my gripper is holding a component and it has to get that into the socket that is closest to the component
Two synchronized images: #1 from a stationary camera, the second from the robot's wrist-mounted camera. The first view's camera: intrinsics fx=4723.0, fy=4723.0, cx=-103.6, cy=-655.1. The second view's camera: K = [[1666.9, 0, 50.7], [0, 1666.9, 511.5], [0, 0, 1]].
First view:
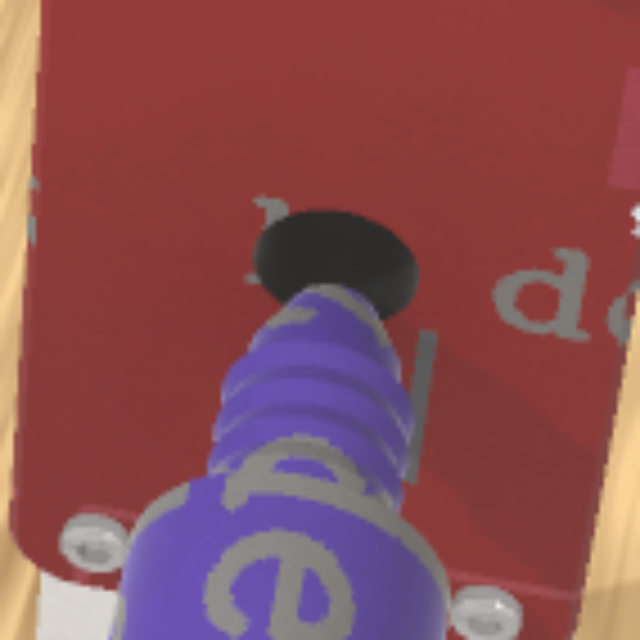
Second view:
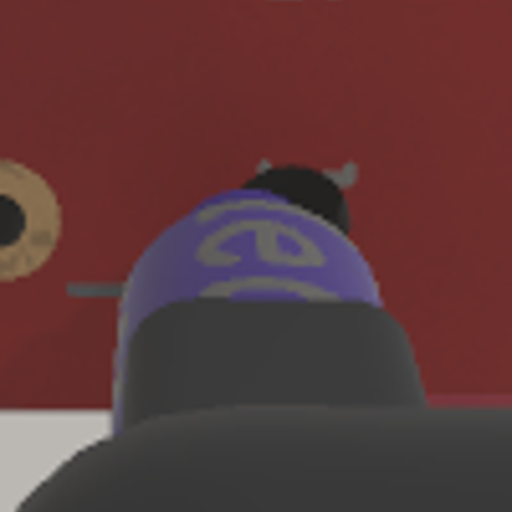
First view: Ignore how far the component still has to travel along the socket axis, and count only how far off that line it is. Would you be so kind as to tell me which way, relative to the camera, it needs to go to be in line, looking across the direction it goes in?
Toward the camera

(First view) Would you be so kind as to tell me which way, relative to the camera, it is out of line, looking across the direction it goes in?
Away from the camera

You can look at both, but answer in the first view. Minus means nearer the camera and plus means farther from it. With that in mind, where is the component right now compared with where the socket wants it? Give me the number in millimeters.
+3.7 mm
